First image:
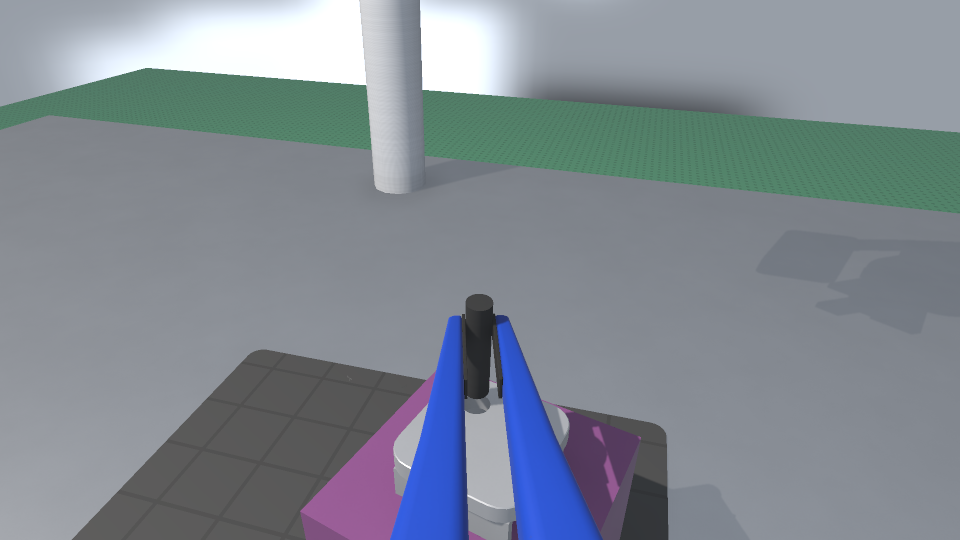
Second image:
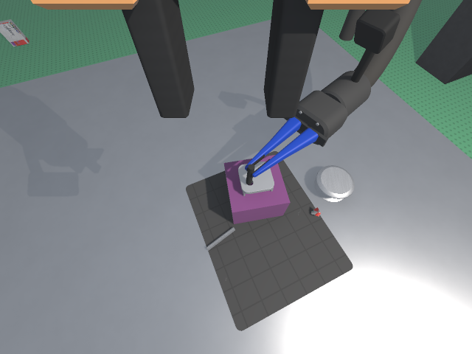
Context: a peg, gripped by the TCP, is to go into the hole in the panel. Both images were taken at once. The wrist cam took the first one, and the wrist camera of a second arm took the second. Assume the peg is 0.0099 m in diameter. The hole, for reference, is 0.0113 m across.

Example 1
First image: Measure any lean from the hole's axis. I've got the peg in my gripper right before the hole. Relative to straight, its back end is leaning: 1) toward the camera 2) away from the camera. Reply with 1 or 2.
1
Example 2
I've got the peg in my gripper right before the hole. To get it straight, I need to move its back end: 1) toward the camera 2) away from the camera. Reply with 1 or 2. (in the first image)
2
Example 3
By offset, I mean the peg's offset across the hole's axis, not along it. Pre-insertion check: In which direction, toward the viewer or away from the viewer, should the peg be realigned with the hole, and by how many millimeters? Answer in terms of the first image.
Toward the viewer, 2.9 mm
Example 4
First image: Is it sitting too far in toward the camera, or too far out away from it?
Too far out away from it
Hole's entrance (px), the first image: [476, 404]
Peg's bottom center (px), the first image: [476, 389]
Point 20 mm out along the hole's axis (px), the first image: [476, 364]
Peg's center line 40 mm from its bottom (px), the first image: [479, 312]
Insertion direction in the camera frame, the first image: [-0.01, 0.86, 0.50]
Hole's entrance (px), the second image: [250, 182]
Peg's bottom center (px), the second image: [248, 182]
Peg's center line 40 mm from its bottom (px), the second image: [251, 168]
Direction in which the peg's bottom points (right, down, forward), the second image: [-0.05, 0.53, 0.84]
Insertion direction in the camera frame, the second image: [0.02, 0.48, 0.88]
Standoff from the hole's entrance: 4.9 mm
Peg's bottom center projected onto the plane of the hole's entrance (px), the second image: [248, 183]
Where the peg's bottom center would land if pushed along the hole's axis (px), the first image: [476, 399]
